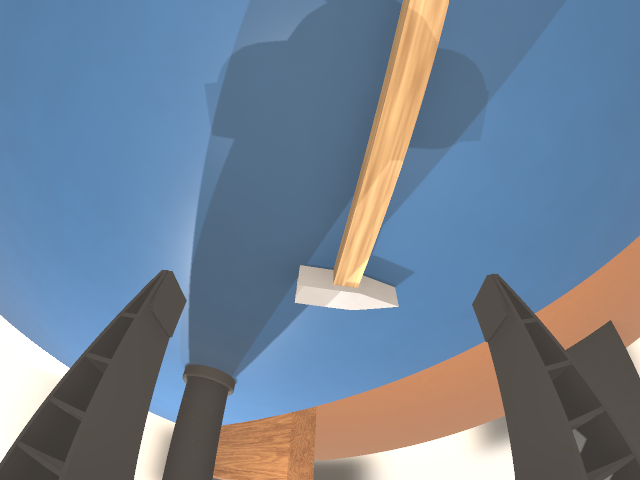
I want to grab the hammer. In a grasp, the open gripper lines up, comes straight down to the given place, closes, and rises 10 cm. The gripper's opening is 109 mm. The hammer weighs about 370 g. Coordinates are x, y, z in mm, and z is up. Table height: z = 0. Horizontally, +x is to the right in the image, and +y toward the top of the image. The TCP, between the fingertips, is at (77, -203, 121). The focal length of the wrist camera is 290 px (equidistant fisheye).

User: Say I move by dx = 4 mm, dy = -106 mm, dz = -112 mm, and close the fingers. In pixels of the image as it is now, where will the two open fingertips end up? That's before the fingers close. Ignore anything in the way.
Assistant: (270, 274) and (394, 276)

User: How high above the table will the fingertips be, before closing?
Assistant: 9 mm

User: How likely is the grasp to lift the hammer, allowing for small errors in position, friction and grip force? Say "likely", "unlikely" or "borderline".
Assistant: likely

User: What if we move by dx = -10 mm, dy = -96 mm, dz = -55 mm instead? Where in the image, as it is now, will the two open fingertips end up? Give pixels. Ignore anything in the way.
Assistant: (239, 319) and (390, 322)

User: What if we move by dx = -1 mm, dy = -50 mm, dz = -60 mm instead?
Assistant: (239, 269) and (415, 271)

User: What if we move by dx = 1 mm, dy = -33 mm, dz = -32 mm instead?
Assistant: (224, 283) and (437, 286)

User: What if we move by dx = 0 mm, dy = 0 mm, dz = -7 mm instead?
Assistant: (187, 271) and (472, 275)

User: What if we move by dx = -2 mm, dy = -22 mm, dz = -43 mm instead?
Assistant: (220, 252) and (431, 255)

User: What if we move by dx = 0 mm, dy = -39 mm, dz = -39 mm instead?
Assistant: (228, 282) and (428, 285)

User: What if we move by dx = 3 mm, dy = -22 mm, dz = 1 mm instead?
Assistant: (203, 323) and (467, 326)

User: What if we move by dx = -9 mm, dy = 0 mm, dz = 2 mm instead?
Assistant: (157, 287) and (457, 294)
